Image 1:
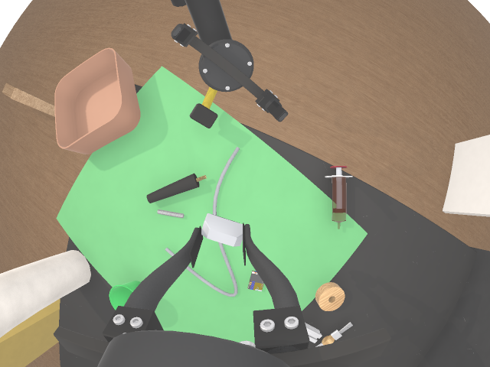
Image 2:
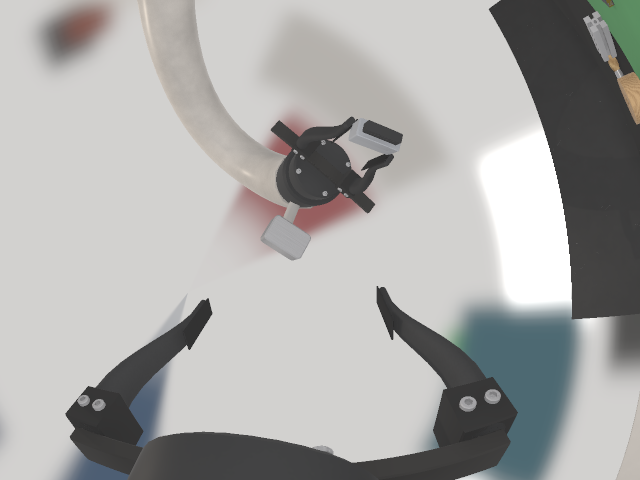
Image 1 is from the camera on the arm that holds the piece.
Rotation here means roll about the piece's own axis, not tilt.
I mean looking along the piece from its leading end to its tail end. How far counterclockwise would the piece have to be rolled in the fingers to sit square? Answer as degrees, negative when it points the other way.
-25
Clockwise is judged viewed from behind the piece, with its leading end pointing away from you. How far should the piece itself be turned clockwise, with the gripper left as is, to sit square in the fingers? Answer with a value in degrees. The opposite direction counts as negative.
-25
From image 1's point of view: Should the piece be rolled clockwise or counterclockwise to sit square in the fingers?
Counterclockwise
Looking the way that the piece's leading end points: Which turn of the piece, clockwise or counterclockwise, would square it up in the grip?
Counterclockwise
